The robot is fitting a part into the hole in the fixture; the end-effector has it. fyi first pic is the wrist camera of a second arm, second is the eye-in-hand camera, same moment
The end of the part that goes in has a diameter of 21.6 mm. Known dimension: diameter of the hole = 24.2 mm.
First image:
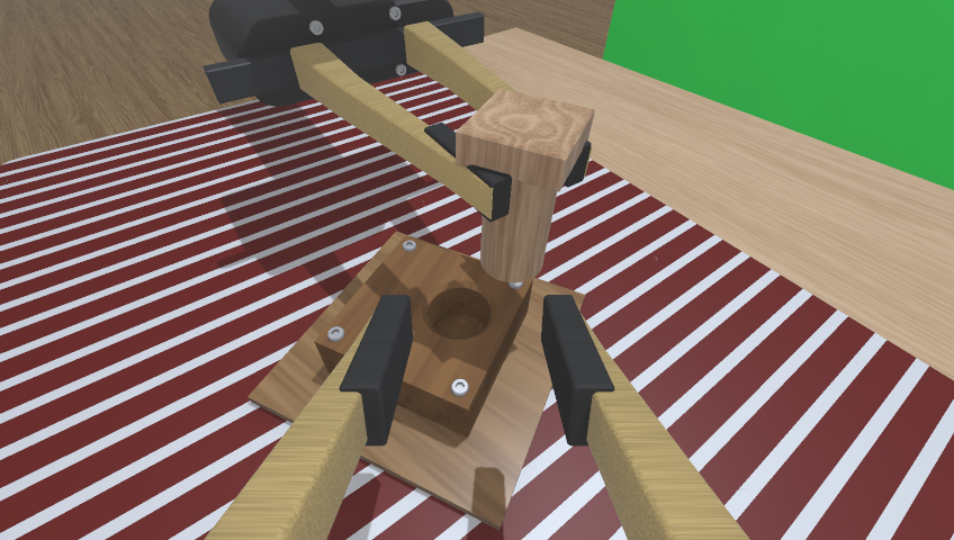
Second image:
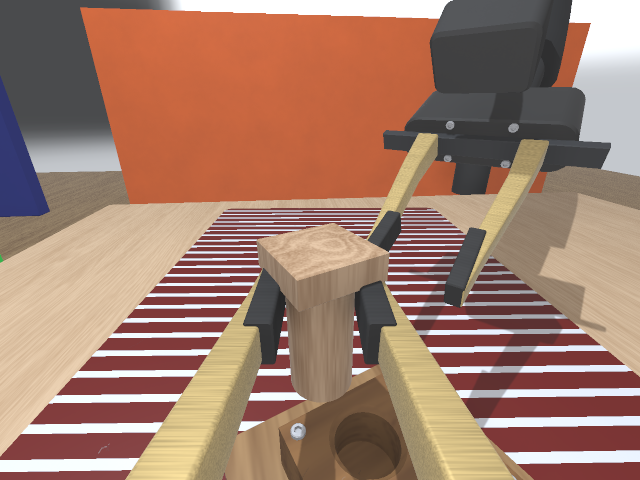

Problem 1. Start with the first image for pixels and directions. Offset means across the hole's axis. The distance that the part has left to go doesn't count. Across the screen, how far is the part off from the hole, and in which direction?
18 mm to the right
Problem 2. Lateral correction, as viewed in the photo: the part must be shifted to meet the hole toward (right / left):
Left
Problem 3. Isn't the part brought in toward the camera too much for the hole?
No
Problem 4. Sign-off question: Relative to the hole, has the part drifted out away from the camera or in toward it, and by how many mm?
Out away from the camera, 4 mm
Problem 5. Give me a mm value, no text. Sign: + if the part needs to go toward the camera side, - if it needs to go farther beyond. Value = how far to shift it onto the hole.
4
